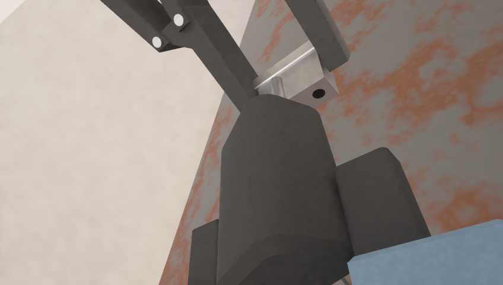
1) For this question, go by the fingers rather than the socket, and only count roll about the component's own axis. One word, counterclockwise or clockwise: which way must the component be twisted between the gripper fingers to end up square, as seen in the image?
clockwise
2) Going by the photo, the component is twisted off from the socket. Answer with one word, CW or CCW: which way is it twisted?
CCW
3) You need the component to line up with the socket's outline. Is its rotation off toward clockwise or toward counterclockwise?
It's off toward counterclockwise.
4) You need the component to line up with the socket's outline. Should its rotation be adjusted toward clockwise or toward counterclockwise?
It should be adjusted toward clockwise.
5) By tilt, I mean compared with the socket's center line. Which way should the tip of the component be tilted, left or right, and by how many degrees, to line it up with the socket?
Right, 2 degrees
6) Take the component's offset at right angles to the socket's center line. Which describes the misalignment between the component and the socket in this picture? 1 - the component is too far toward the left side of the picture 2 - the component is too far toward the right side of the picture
1
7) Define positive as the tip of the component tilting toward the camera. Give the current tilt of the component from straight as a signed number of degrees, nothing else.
-6
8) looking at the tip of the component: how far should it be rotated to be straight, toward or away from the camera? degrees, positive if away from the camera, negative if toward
-6°
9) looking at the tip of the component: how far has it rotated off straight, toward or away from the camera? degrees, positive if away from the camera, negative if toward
+6°
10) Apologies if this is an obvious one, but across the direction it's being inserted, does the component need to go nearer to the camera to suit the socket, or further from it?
further
